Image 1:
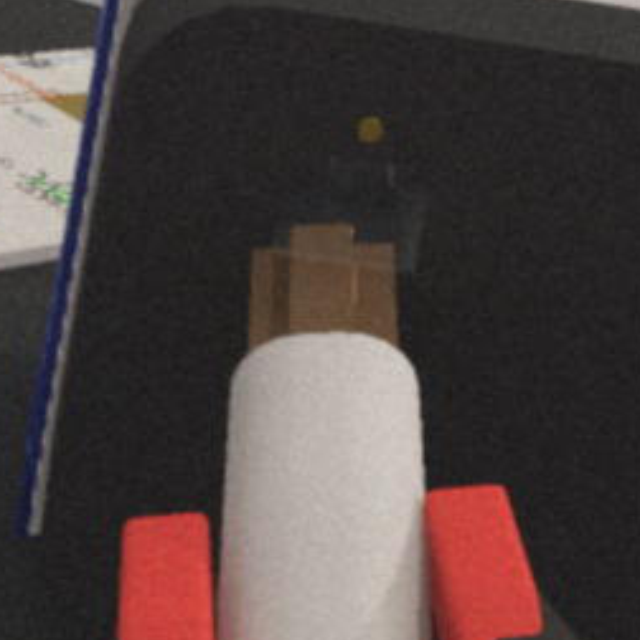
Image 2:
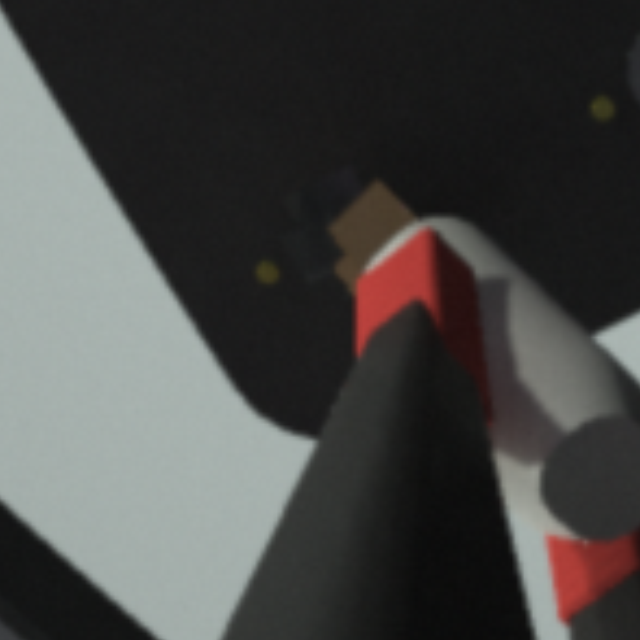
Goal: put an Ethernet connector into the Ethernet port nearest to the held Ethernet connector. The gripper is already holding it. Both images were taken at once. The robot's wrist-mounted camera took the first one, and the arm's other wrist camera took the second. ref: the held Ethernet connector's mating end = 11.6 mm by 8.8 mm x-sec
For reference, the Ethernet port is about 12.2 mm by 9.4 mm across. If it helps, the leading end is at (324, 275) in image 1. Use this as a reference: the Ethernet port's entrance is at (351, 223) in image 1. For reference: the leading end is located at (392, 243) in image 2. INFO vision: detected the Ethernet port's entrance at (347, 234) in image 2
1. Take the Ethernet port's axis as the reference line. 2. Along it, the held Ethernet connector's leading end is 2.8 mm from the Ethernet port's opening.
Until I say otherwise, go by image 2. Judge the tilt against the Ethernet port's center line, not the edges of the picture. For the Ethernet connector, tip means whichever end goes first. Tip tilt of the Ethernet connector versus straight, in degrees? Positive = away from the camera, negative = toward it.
+6°
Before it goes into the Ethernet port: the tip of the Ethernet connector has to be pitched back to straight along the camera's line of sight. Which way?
Toward the lens
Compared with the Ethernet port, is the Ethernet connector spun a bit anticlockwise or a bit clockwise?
anticlockwise
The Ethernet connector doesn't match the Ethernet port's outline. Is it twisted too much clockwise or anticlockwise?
anticlockwise
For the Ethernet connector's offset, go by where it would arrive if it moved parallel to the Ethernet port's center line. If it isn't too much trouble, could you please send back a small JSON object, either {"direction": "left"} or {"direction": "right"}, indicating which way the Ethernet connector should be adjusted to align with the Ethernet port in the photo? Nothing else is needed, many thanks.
{"direction": "left"}
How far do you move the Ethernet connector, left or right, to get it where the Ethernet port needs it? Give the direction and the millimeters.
4.2 mm left
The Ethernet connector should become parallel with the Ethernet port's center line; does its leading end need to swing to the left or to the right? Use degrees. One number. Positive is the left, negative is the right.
-14
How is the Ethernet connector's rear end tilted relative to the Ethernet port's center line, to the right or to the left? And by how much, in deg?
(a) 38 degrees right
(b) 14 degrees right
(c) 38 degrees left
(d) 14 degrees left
b
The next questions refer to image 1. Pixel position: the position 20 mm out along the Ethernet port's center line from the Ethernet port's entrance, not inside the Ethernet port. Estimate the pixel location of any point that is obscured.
(370, 323)
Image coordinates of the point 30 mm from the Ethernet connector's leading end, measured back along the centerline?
(324, 536)
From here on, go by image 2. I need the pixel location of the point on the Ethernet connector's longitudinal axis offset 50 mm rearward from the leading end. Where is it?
(583, 455)
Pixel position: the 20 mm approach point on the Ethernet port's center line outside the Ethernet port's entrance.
(350, 330)
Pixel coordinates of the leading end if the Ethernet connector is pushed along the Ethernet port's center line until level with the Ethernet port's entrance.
(391, 231)
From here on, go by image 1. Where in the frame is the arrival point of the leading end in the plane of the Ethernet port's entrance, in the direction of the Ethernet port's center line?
(322, 262)
